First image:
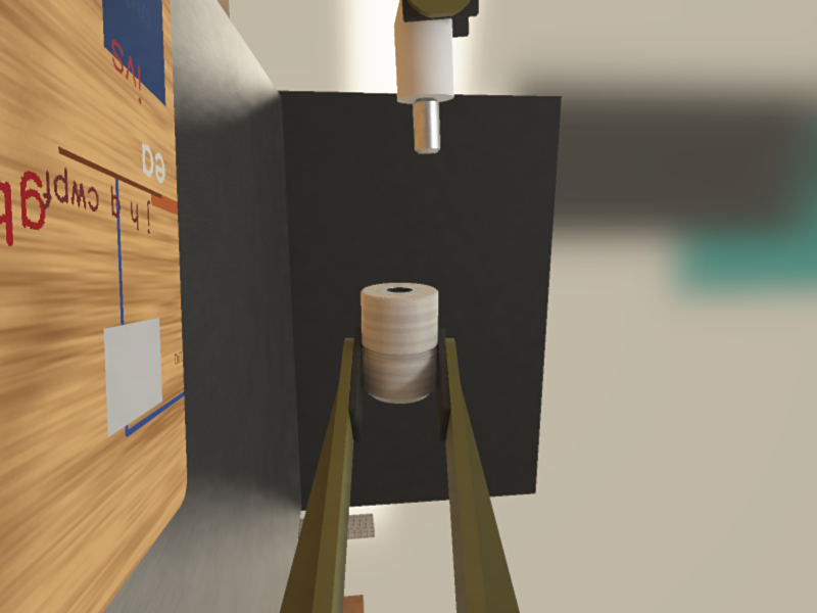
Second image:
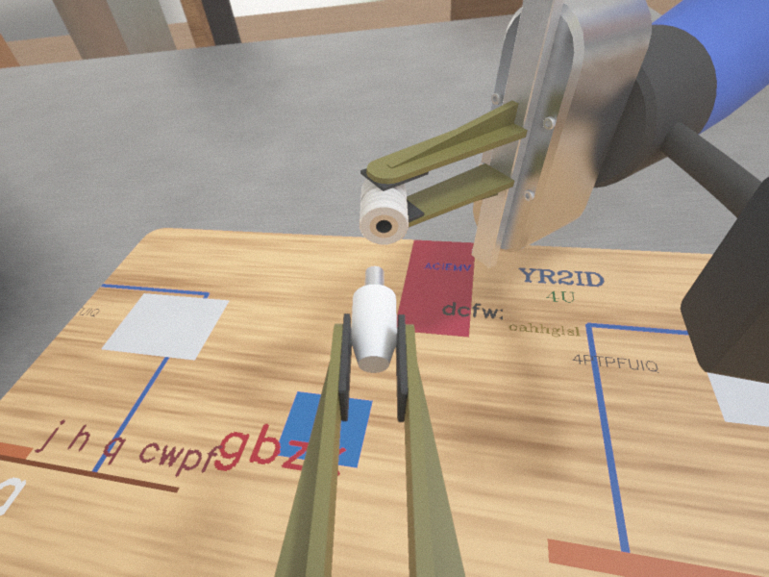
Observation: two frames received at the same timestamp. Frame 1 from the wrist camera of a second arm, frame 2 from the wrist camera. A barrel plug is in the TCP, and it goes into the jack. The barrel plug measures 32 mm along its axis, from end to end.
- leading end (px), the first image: (427, 153)
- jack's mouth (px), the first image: (399, 290)
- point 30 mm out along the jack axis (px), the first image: (399, 150)
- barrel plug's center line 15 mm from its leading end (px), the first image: (424, 78)
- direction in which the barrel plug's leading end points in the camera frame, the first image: [0.05, 0.97, 0.22]
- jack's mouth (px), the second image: (383, 226)
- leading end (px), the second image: (374, 270)
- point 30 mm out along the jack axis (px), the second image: (384, 286)
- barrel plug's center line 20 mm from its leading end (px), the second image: (374, 324)
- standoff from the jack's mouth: 29.5 mm
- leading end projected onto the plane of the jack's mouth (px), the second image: (375, 212)
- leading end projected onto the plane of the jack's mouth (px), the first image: (426, 287)
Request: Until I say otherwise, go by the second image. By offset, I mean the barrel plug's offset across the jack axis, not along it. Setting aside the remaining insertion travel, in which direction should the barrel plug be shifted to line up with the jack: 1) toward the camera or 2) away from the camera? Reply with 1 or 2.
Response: 2
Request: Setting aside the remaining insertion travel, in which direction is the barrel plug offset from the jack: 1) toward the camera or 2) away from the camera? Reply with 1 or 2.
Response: 1
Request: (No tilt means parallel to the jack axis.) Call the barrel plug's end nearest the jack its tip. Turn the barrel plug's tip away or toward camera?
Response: away
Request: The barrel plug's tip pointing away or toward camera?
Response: toward
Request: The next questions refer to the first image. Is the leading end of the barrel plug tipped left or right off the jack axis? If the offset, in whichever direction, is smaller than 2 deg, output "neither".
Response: right
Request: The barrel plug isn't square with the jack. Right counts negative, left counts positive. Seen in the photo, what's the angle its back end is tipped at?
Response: 3°
